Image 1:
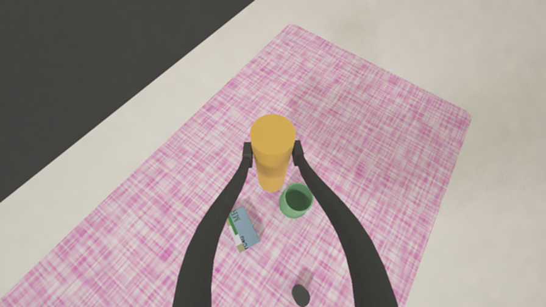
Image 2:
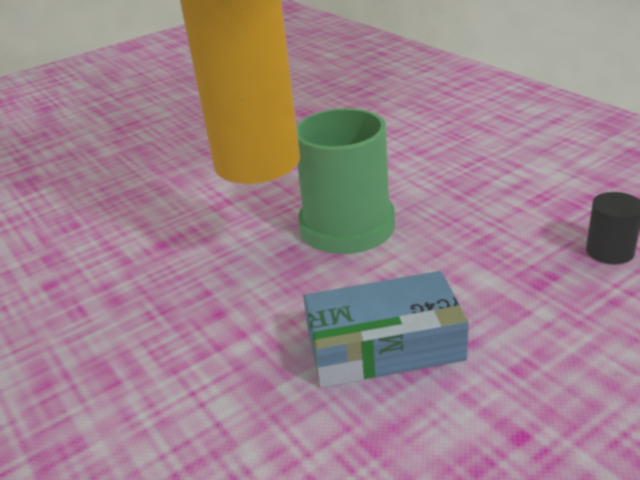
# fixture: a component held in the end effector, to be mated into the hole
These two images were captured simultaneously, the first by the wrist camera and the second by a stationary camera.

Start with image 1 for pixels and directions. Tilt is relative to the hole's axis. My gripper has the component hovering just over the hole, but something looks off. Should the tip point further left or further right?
Further left.

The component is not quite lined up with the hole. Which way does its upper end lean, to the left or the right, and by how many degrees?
To the left, 2°

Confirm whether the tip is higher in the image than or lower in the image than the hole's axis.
higher

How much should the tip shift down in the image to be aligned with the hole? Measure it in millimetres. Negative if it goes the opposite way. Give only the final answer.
20

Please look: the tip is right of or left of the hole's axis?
left

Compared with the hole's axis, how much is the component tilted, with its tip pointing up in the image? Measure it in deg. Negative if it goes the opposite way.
1

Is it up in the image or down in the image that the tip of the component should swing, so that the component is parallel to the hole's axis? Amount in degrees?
1° down

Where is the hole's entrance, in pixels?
[298, 197]

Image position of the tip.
[271, 179]

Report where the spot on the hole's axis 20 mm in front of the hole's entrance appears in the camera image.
[302, 193]

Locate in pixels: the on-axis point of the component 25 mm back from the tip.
[271, 172]

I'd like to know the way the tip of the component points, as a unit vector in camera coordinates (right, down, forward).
[0.00, 0.39, 0.92]

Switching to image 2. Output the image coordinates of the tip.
[256, 160]

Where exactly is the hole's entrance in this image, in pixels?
[339, 127]

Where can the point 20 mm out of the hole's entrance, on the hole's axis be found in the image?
[335, 73]

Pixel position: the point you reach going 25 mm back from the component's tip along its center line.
[245, 91]

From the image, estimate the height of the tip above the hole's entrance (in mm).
1

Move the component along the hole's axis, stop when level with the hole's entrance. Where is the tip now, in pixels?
[257, 162]

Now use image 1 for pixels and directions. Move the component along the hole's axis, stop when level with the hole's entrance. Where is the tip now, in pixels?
[271, 179]

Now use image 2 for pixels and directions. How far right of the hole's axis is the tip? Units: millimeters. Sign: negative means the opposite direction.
-29

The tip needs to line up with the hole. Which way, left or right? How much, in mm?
29 mm right
